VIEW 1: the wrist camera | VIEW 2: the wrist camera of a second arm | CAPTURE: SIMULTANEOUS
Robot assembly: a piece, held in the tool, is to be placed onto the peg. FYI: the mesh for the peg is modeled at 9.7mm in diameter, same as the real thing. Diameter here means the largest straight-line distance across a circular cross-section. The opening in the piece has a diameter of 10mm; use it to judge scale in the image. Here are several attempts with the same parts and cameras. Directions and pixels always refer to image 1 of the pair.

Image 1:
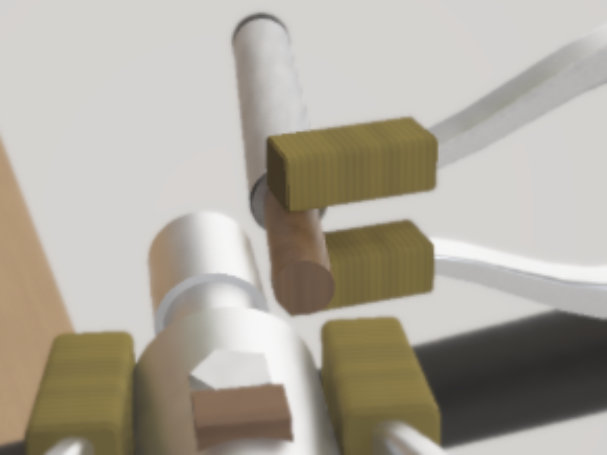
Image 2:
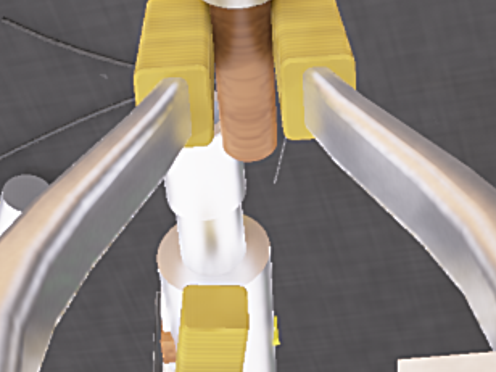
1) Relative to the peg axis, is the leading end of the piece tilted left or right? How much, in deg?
left, 4°
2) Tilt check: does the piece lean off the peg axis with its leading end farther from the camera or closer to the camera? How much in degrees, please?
closer, 1°
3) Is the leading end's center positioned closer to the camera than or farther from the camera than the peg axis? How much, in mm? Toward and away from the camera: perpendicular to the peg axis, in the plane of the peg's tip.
closer, 10.4 mm
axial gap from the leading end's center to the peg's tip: 6.9 mm

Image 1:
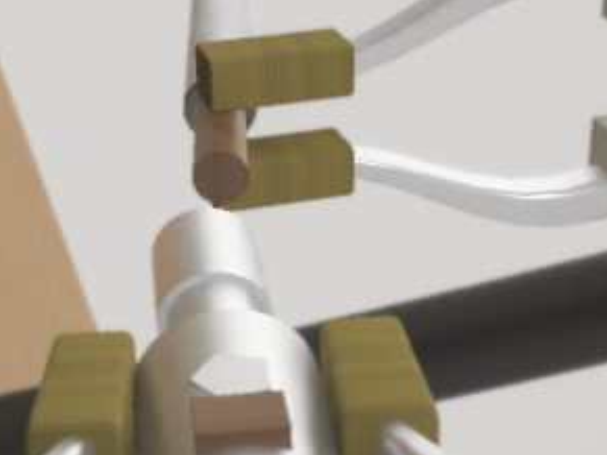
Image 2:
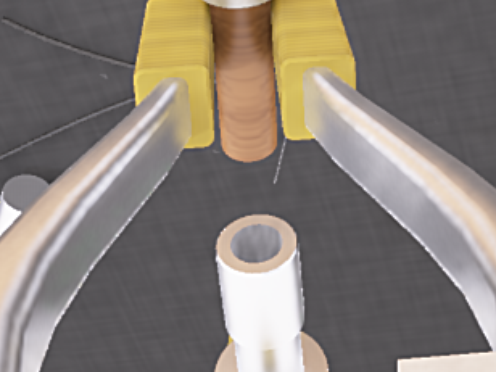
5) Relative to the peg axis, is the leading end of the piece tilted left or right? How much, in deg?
left, 5°
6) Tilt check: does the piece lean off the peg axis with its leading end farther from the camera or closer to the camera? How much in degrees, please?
closer, 2°
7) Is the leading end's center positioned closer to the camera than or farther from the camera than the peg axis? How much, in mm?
farther, 0.2 mm
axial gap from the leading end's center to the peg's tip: 28.1 mm

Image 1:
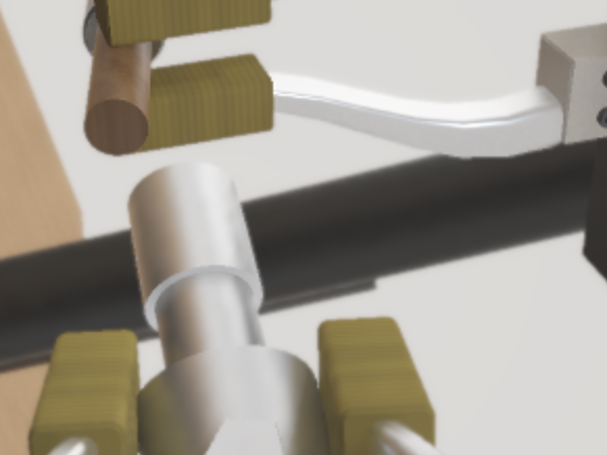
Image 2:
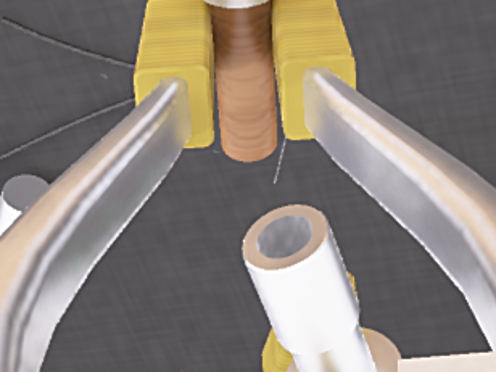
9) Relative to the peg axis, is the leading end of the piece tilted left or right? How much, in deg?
left, 9°
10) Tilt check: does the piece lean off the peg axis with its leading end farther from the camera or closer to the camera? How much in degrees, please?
closer, 14°
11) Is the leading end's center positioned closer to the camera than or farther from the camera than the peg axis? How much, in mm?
farther, 3.8 mm
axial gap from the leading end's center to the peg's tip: 13.3 mm

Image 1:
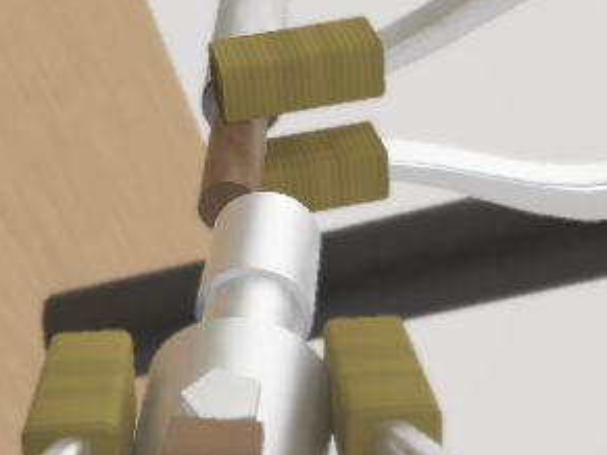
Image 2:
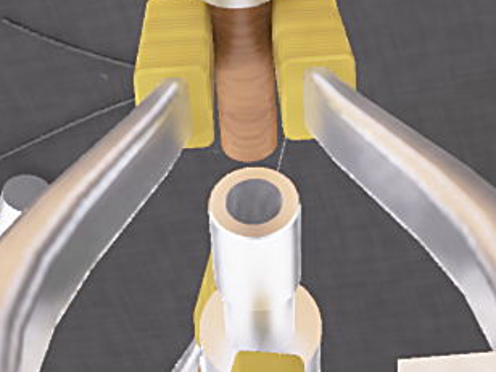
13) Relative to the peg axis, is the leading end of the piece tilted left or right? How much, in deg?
right, 3°
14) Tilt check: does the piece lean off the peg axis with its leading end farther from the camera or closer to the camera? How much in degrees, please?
0°
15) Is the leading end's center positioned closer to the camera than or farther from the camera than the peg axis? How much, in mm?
closer, 1.0 mm
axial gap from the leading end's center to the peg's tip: 8.0 mm

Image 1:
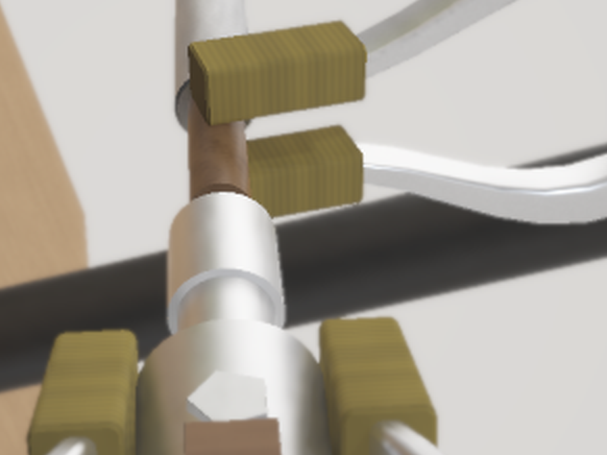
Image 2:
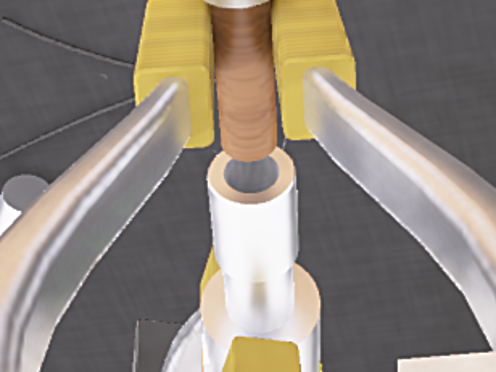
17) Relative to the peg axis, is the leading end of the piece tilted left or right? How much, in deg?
0°
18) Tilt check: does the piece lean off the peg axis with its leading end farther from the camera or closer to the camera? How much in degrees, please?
0°
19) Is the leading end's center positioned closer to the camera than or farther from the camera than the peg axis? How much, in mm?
0.0 mm
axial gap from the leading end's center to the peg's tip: 7.3 mm

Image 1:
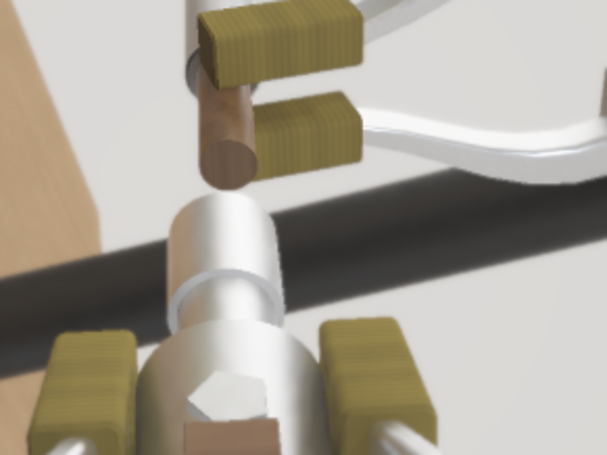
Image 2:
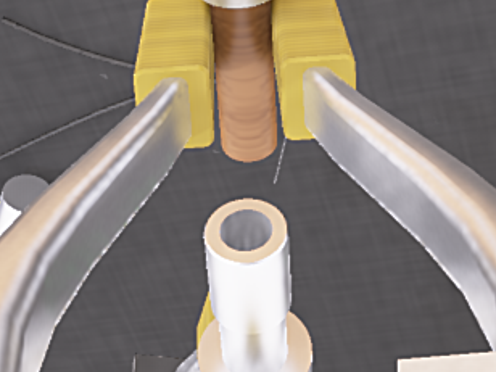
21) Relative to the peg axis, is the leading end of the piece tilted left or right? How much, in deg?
0°
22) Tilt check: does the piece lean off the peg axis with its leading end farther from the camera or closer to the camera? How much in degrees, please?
0°
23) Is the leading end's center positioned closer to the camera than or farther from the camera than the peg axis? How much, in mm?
closer, 1.7 mm
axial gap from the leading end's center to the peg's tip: 23.3 mm
